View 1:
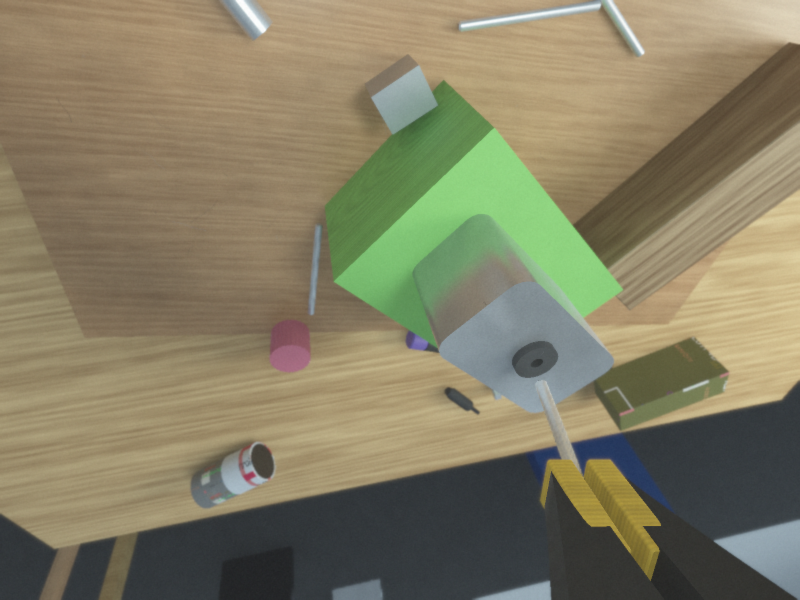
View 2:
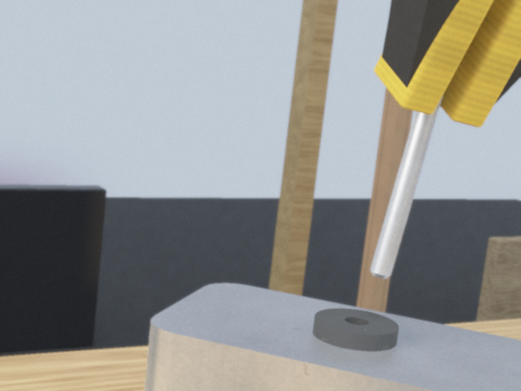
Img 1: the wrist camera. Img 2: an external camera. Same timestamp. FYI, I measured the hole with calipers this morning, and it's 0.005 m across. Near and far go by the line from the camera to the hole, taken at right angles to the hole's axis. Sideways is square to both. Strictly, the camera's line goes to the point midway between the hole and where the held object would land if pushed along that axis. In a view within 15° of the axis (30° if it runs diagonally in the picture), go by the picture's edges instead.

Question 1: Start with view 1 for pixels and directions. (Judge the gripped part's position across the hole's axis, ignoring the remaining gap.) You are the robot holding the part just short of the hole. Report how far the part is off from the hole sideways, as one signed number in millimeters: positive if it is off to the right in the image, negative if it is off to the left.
-2 mm

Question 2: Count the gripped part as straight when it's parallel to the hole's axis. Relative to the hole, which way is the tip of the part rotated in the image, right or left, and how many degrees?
Right, 7 degrees

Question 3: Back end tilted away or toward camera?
toward

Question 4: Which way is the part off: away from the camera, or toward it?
toward
